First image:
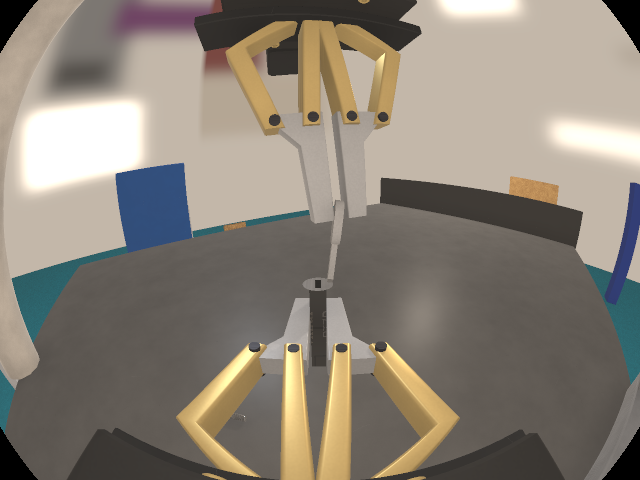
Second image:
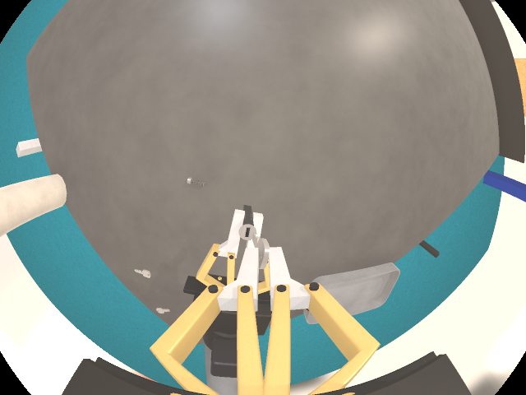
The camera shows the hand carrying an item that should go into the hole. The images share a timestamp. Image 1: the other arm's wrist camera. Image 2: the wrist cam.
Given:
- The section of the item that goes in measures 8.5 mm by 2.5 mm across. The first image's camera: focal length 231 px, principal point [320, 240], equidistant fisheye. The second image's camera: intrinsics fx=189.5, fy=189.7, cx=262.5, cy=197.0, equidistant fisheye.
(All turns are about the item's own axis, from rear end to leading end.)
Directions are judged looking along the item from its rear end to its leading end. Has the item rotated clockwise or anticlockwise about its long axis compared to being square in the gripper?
Clockwise
